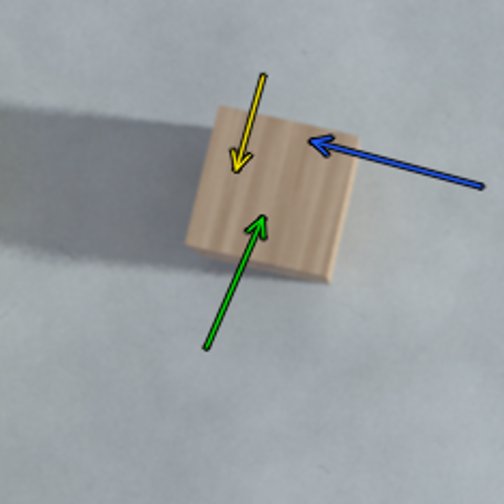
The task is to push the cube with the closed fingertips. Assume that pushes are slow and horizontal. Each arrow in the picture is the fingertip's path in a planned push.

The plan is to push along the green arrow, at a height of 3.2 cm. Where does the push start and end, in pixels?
From (206, 347) to (262, 218)

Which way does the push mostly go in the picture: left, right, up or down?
up

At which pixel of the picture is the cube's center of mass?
(276, 198)

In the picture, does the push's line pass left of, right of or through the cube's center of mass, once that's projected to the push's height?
Through it

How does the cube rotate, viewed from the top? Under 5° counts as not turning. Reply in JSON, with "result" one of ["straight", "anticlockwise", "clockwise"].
{"result": "straight"}
